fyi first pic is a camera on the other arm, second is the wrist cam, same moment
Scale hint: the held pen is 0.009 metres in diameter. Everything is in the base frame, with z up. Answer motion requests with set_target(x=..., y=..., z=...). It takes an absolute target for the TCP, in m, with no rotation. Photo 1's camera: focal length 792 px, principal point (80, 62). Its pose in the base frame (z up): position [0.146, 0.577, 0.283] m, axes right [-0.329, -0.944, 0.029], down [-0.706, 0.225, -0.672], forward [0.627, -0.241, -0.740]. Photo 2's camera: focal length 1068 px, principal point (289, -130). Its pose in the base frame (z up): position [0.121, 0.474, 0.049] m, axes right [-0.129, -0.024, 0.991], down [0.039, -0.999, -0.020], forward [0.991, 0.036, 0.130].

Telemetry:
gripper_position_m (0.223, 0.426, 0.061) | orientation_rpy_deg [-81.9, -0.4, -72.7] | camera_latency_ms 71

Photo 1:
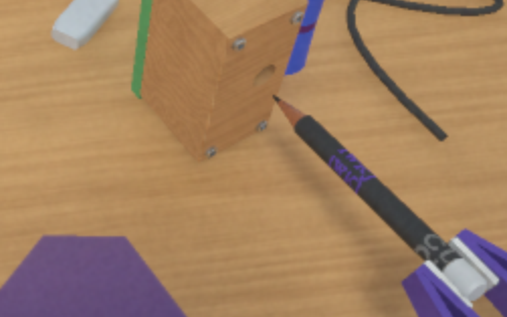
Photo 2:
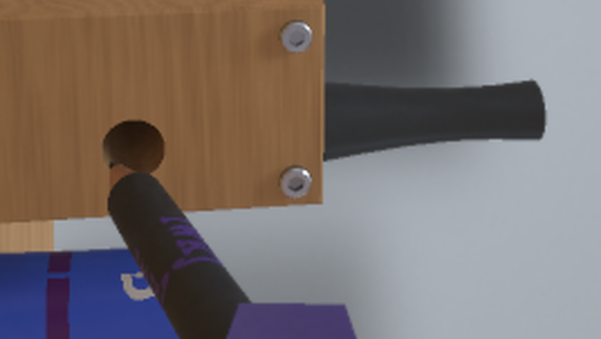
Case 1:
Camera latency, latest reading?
71 ms
